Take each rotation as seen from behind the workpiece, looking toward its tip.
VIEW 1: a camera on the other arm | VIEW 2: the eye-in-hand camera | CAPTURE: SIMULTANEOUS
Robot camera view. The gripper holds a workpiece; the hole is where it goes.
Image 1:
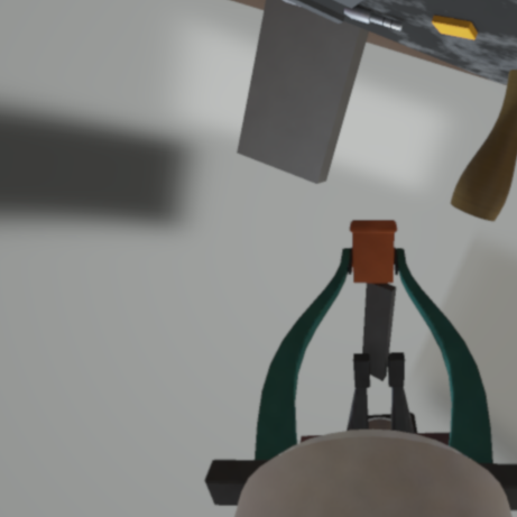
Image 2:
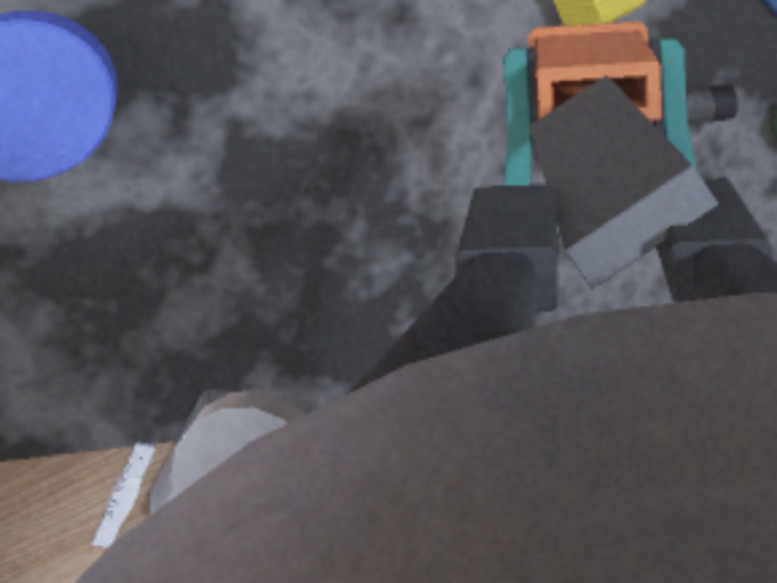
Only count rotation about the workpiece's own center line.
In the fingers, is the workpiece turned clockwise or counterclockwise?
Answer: Counterclockwise
